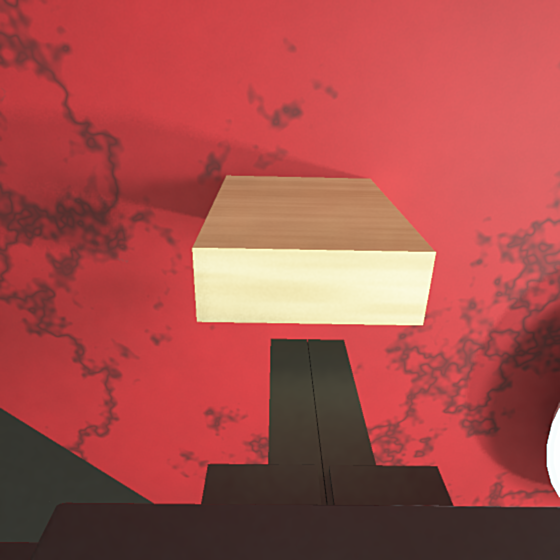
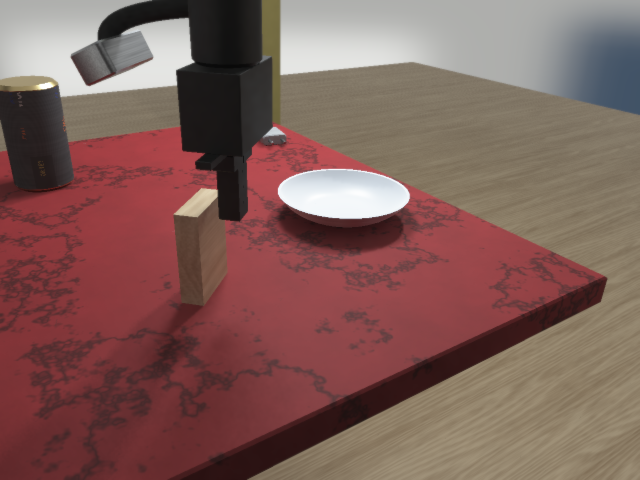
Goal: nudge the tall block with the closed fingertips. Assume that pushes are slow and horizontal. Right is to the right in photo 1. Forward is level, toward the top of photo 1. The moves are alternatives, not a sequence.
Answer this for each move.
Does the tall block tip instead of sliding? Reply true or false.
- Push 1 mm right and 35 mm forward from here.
true
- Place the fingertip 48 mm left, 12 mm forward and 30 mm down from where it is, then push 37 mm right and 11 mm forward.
false
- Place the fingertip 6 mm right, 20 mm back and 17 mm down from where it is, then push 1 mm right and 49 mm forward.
true
